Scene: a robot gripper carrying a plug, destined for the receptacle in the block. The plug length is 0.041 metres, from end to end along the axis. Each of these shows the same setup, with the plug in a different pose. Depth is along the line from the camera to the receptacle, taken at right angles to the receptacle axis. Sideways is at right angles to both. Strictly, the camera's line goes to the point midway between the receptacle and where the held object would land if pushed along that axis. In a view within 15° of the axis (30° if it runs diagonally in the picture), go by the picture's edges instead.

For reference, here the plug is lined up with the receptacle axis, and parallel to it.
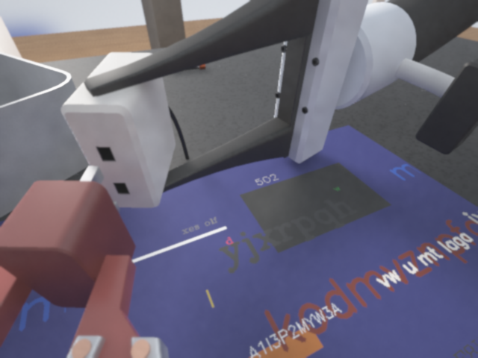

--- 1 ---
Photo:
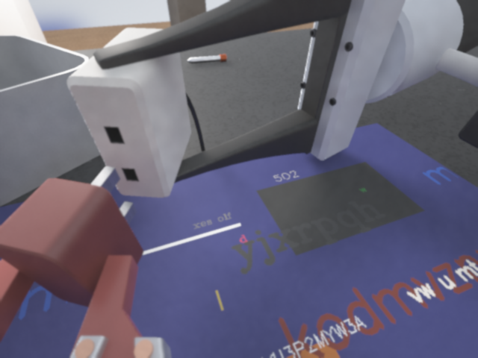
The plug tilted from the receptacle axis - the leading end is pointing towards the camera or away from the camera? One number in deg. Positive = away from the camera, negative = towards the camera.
-5.4
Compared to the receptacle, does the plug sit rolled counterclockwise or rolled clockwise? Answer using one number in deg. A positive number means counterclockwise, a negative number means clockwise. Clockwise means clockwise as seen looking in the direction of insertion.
1.9
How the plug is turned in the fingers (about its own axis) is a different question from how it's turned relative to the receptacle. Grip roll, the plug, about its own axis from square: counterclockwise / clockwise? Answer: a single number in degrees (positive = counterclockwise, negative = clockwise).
2.3
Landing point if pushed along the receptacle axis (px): [131, 175]

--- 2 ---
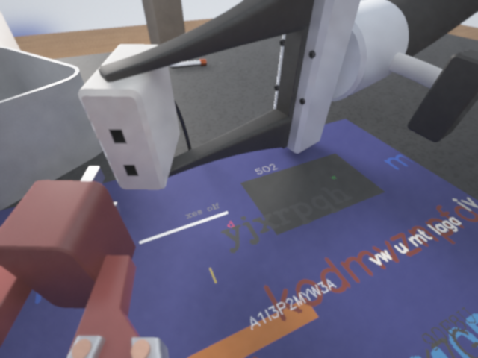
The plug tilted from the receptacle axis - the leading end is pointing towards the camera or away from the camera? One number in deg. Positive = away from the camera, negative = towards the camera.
0.3
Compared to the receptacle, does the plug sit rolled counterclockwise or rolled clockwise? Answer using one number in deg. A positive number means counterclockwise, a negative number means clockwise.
0.0
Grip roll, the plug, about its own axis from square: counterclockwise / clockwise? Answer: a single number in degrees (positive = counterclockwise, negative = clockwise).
0.0
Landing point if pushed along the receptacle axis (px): [123, 154]

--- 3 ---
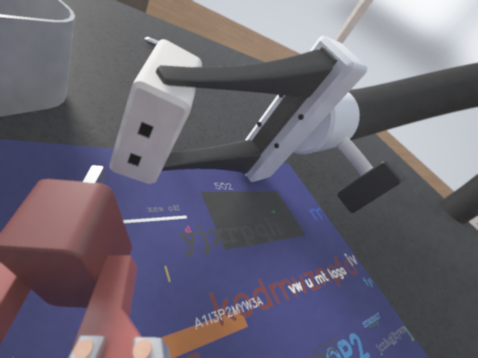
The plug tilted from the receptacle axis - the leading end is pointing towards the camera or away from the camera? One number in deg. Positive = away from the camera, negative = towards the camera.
0.0
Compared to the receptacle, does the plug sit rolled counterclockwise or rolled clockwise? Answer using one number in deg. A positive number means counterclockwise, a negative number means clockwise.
22.8
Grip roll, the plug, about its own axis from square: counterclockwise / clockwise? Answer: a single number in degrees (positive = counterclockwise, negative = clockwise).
-5.7
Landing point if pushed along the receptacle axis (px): [127, 146]

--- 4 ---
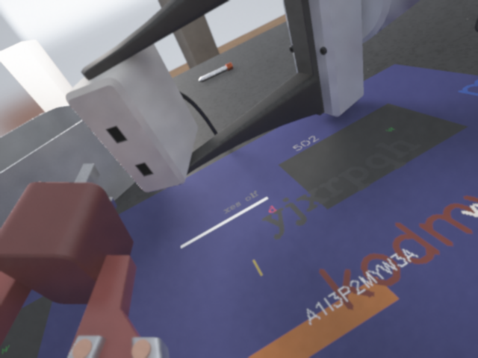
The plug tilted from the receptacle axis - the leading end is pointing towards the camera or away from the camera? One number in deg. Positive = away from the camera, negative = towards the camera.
-3.7
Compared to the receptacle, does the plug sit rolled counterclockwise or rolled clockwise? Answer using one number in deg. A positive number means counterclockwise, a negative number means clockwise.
-21.9
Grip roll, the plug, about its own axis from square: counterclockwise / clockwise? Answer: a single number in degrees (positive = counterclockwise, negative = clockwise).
-1.8
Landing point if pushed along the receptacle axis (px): [118, 156]

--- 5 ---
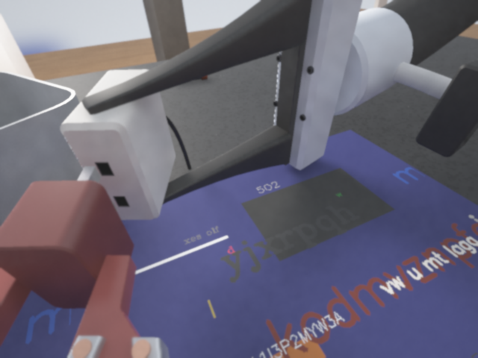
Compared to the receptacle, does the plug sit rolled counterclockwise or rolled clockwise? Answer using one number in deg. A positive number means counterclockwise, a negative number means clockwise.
-2.5
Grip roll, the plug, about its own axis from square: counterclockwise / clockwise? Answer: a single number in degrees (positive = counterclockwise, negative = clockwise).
0.0
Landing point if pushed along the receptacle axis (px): [109, 176]

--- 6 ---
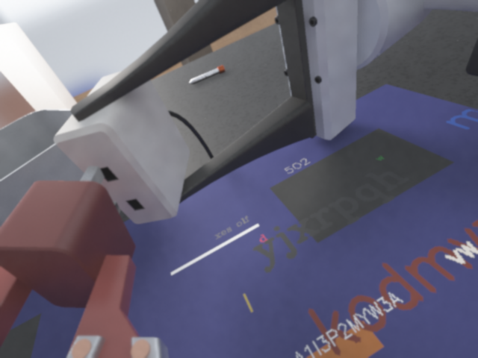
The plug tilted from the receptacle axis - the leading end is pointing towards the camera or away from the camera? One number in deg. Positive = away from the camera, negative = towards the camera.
0.0
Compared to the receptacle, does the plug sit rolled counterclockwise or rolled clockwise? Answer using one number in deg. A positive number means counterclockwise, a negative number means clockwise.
-17.4
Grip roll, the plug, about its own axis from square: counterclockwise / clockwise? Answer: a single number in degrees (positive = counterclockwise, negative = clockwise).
0.0
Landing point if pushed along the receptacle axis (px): [110, 180]

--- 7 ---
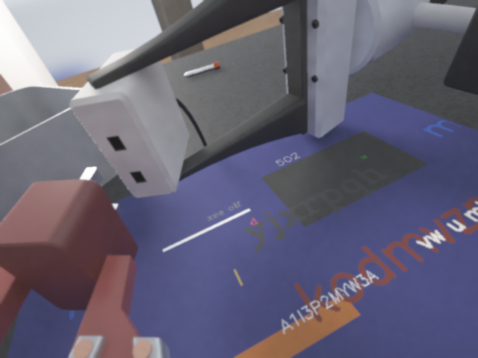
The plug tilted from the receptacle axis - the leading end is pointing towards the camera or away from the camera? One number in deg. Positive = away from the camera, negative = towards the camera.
1.8
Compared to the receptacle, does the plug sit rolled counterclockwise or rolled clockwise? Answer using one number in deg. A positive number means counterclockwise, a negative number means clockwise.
-6.3
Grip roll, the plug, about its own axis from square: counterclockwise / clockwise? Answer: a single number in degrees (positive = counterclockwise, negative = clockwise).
5.2
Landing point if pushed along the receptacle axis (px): [121, 162]
